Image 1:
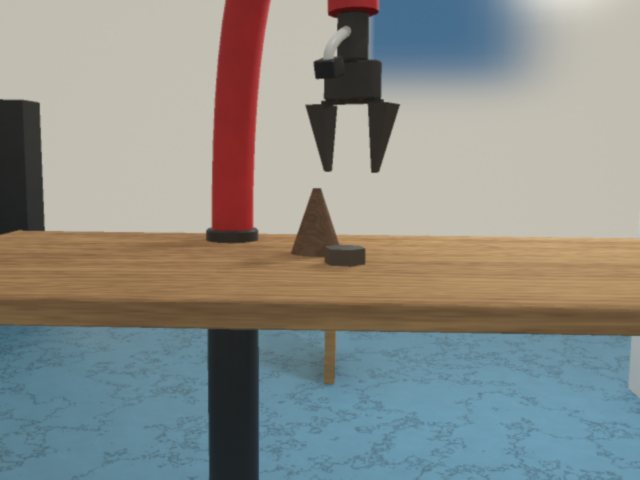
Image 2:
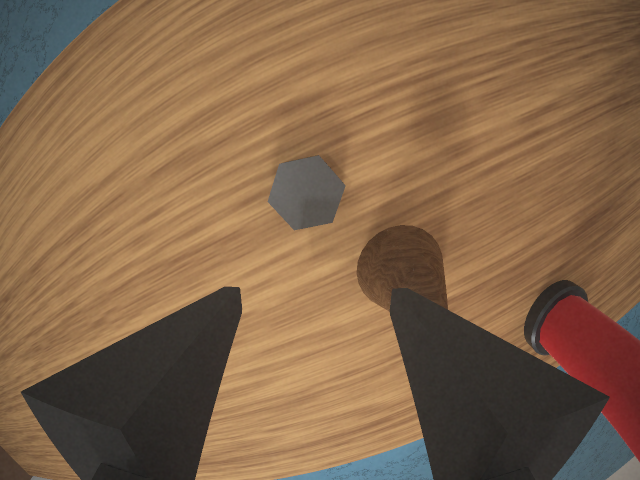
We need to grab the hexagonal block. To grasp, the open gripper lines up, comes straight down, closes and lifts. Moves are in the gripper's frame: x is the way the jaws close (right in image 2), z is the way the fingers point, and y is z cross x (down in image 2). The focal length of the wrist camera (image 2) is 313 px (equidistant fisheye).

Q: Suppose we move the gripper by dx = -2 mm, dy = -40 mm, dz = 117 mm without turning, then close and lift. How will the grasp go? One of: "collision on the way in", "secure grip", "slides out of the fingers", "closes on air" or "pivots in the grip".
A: secure grip

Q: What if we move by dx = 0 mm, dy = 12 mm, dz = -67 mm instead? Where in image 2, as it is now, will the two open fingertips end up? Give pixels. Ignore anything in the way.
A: (200, 435) and (429, 437)

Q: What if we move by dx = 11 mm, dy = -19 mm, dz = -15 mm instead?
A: (256, 273) and (430, 274)

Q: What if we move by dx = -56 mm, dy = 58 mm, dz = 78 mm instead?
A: (201, 316) and (286, 320)

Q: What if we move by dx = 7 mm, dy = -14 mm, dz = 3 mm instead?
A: (255, 267) and (407, 268)
